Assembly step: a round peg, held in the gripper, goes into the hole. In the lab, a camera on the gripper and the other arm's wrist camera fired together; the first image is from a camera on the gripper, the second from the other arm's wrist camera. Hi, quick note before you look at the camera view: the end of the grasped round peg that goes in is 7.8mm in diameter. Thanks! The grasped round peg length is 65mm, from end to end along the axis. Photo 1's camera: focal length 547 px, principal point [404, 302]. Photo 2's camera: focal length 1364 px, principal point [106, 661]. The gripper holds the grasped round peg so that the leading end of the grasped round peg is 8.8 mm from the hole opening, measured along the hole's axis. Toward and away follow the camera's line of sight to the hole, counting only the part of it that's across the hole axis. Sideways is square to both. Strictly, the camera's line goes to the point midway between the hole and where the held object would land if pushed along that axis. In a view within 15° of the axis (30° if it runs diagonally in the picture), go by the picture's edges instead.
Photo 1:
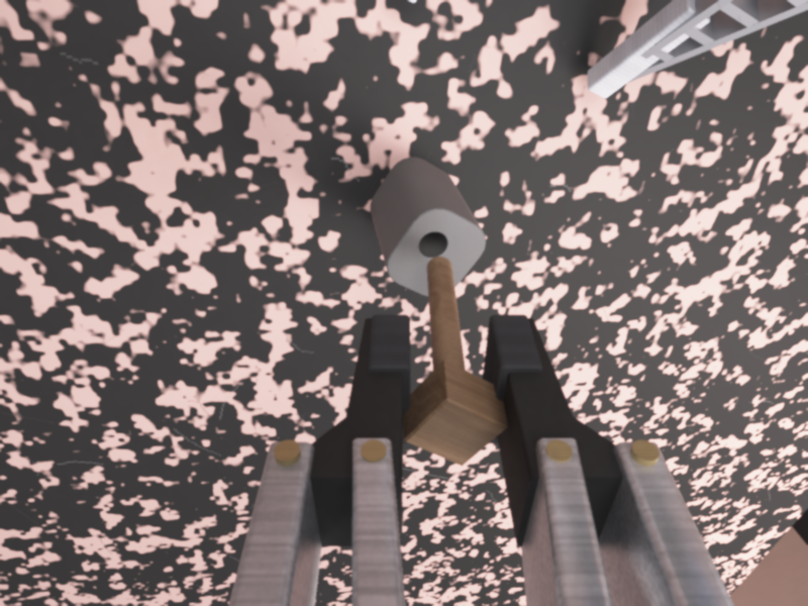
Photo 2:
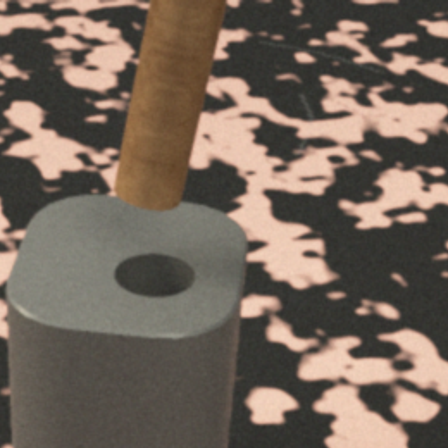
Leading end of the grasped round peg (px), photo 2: [147, 194]
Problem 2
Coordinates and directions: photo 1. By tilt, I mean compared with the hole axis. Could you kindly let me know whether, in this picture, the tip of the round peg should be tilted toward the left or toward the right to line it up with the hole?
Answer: The tip should be tilted toward the left.
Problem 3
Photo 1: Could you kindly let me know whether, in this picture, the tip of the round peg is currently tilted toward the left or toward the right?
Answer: The tip is tilted toward the right.
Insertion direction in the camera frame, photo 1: [-0.18, -0.59, 0.78]
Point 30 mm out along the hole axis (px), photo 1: [457, 300]
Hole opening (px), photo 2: [154, 275]
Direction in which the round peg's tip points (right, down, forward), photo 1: [0.00, -0.60, 0.80]
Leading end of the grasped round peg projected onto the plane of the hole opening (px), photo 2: [144, 263]
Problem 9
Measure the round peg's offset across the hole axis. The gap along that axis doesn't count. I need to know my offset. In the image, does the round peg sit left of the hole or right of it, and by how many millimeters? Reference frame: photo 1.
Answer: Left of it, 1.1 mm
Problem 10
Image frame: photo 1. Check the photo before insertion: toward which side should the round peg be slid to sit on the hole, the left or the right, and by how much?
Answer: The right, 1.1 mm
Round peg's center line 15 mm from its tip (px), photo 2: [175, 61]
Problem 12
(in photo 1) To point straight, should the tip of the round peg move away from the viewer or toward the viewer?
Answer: toward
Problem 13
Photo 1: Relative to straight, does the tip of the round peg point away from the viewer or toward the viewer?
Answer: away
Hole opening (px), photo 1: [433, 244]
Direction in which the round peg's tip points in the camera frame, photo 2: [-0.18, 0.72, 0.67]
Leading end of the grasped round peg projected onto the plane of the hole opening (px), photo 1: [433, 252]
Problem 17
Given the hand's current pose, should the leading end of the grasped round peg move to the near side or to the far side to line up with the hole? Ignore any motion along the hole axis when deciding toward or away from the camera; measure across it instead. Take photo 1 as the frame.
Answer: Near side
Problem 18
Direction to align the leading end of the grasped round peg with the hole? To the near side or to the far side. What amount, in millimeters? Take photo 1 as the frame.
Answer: Near side, 2.6 mm
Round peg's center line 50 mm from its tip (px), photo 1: [450, 383]
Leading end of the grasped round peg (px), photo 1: [439, 267]
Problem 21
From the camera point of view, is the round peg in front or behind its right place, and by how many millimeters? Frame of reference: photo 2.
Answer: Behind, 2.5 mm
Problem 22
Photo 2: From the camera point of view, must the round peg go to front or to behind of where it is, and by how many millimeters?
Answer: To front, 2.5 mm
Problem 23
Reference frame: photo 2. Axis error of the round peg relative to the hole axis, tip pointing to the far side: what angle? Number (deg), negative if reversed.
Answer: -4
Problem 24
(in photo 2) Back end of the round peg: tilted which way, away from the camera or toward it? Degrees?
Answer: Away from the camera, 4°
